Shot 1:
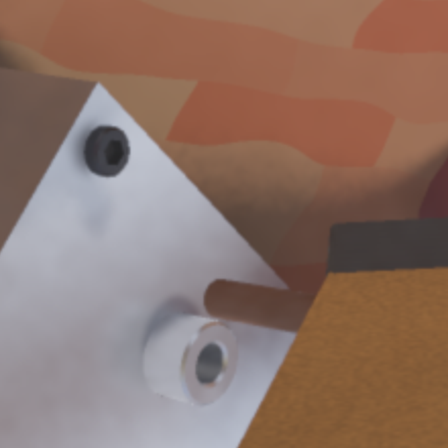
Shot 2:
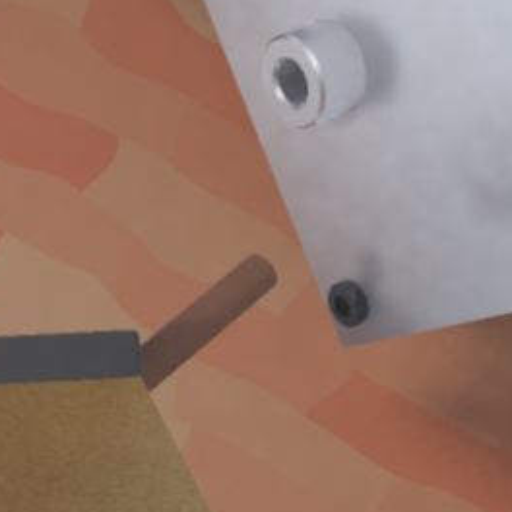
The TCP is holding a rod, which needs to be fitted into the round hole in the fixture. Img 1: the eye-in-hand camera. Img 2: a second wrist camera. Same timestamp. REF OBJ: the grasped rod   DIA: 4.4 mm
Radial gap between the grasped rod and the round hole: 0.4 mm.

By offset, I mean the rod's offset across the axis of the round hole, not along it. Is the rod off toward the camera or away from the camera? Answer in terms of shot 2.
away from the camera
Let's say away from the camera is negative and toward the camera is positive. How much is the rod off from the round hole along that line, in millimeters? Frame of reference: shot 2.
-1.7 mm
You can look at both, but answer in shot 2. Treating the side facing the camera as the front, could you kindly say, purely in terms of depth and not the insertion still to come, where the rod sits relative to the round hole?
Behind it
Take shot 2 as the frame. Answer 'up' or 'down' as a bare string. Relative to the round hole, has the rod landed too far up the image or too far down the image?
down
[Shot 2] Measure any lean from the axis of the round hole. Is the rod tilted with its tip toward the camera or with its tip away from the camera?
It's tilted 3° with its tip away from the camera.
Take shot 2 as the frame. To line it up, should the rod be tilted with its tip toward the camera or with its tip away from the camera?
Tilt it 3° with its tip toward the camera.
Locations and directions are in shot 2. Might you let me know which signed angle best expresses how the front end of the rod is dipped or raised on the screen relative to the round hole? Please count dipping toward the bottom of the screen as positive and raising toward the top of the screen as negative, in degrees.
-13°
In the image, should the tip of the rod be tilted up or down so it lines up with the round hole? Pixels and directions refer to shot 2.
down
